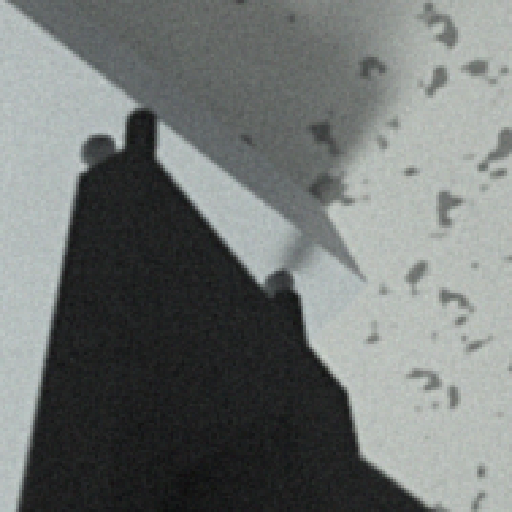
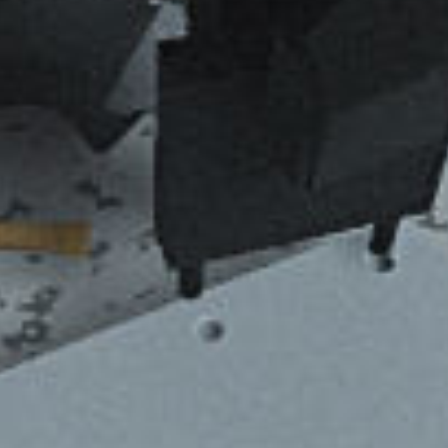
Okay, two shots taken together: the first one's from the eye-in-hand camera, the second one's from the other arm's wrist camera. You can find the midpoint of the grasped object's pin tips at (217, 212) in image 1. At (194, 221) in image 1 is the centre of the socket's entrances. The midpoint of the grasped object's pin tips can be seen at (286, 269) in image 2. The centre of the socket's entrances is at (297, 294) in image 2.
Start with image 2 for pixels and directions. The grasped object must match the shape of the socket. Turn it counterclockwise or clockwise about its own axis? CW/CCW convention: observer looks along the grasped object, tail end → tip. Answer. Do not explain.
Counterclockwise
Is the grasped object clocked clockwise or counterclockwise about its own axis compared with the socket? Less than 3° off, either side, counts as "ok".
Clockwise
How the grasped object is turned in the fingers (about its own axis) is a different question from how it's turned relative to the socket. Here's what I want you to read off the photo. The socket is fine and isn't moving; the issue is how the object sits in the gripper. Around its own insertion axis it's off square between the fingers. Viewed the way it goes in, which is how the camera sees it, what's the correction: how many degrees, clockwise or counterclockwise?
12 degrees counterclockwise
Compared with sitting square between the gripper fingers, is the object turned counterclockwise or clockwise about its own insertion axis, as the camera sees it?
Clockwise
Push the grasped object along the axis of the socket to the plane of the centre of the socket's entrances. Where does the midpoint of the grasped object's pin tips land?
(285, 280)
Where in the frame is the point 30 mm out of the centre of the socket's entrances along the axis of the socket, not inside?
(309, 160)
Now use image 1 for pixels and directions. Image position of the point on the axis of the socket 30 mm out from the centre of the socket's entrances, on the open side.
(247, 381)
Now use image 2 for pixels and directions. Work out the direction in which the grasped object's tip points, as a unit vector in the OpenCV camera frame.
[-0.07, 0.43, 0.90]
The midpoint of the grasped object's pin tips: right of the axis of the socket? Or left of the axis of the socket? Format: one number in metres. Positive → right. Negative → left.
-0.002
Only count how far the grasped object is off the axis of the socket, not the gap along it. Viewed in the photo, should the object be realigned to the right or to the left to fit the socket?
Right
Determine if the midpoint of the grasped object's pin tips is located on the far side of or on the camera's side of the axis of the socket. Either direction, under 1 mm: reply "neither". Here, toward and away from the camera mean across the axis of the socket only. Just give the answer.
Far side
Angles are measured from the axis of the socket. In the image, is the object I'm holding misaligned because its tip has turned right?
No
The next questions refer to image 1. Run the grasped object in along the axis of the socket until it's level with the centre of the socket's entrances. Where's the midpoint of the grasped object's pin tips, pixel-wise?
(213, 201)
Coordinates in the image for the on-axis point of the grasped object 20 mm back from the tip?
(222, 324)
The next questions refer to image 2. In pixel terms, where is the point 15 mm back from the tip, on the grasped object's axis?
(294, 217)
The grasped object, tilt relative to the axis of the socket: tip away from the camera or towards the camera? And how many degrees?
11° away
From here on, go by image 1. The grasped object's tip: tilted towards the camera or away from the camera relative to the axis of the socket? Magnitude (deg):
1° towards
